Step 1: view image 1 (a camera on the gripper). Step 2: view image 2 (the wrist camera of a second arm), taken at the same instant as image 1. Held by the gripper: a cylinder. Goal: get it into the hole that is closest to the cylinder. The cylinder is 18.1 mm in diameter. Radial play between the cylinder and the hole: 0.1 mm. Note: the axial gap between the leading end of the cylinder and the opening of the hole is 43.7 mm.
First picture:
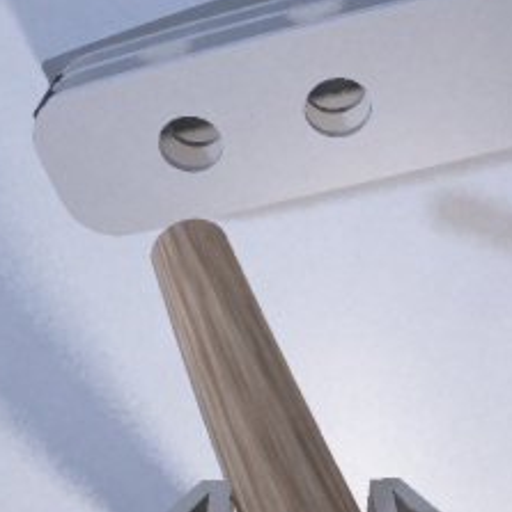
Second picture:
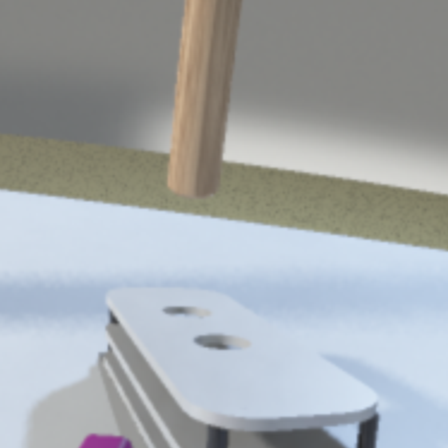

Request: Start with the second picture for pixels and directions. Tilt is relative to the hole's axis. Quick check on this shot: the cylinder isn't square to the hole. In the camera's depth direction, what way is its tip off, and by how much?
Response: Away from the camera, 19°
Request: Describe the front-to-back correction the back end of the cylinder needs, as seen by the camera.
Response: Leaning away from the camera
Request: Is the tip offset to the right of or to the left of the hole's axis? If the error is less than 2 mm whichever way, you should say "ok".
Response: ok
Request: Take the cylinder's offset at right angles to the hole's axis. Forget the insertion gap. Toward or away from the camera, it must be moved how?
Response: Away from the camera
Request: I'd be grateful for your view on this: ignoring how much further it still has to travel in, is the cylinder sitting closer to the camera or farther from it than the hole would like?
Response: closer
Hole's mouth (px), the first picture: (190, 144)
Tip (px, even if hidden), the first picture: (188, 246)
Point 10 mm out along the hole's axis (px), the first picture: (186, 164)
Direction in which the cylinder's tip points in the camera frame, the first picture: [-0.35, -0.50, 0.79]
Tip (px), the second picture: (193, 191)
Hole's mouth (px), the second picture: (187, 311)
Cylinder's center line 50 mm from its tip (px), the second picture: (208, 50)
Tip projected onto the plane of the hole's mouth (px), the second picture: (184, 313)
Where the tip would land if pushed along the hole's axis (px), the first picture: (205, 147)
